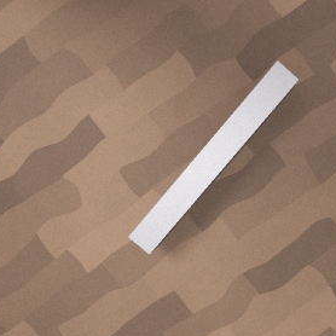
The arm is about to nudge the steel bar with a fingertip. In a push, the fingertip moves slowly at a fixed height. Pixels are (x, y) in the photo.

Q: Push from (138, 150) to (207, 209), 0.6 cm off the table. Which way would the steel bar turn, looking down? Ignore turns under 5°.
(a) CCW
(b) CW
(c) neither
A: a
